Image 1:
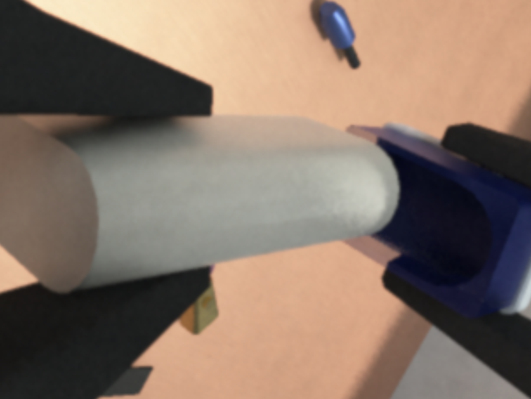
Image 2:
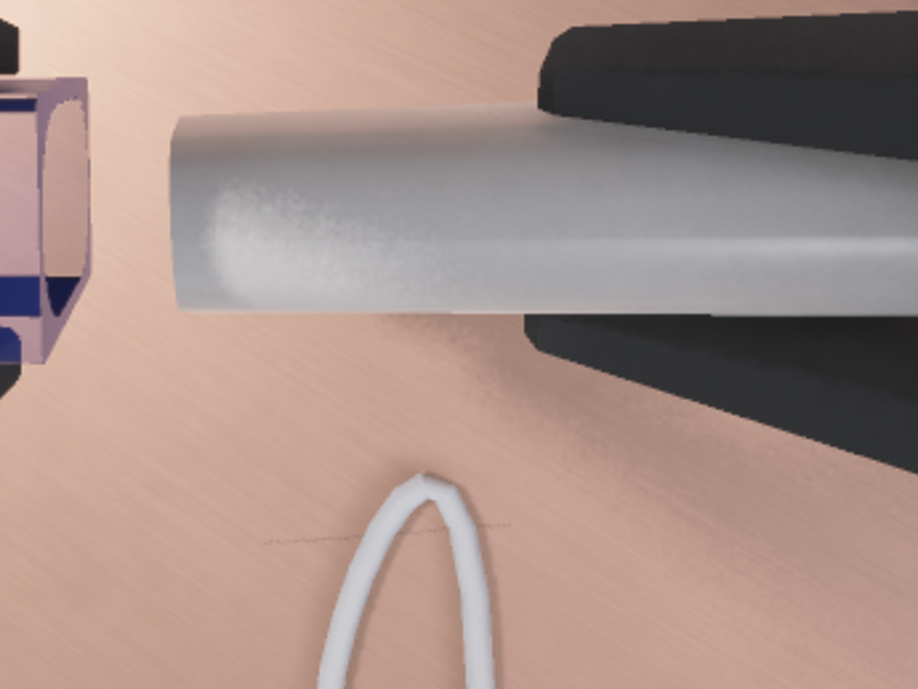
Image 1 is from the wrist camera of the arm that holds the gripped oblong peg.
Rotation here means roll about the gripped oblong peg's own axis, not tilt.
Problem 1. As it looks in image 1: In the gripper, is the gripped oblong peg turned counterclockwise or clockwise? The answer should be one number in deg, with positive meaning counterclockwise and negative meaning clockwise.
-16.4

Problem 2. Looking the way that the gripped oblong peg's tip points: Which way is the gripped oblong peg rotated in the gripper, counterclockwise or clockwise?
Clockwise

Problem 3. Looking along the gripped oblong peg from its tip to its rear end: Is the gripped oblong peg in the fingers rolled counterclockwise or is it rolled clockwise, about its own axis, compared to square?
Counterclockwise

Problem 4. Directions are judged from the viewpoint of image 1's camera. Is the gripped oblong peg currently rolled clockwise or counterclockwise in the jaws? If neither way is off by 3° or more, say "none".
Clockwise
